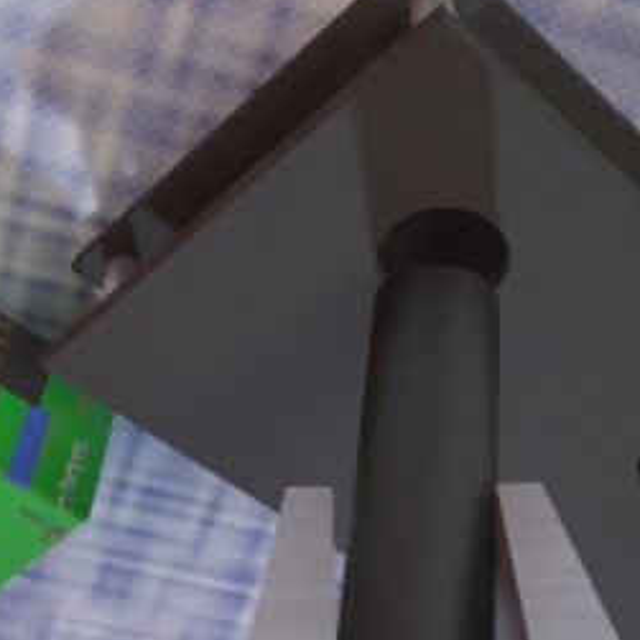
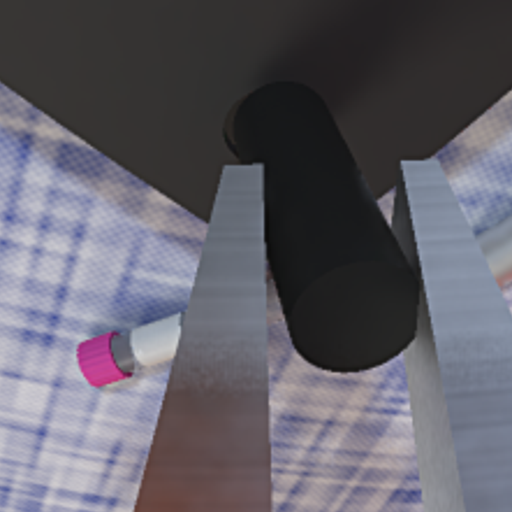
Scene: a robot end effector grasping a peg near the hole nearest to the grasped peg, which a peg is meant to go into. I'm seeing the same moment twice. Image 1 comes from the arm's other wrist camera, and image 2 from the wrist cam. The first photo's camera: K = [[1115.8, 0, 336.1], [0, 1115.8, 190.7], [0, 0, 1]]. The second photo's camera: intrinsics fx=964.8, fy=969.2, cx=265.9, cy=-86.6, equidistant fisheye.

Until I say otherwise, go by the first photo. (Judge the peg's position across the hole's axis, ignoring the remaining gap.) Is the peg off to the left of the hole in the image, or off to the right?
It's off to the left.
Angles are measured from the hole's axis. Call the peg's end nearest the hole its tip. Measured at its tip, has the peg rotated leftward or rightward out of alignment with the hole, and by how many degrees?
Rightward, 6°
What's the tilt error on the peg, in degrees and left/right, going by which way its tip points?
6° right
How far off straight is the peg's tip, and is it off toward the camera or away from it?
11°, toward the camera
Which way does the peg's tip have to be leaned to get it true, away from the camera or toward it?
Away
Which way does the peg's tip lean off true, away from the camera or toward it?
Toward
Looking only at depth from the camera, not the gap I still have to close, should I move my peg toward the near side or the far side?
Toward the near side.
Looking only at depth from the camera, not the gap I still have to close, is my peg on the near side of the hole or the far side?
It's on the far side.
